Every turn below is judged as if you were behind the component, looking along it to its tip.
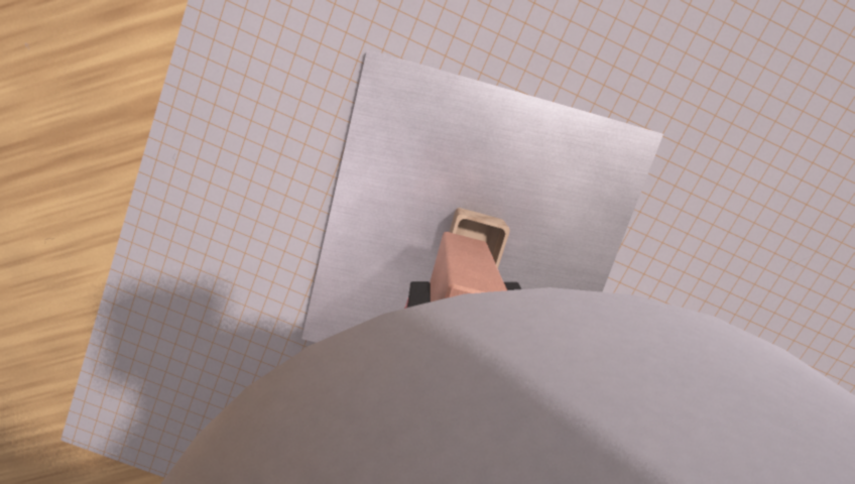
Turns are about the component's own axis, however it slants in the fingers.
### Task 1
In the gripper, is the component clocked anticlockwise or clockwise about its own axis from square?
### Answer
Clockwise

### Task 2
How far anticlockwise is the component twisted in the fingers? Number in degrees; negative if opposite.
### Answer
-14

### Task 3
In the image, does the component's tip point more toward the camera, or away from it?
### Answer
Away
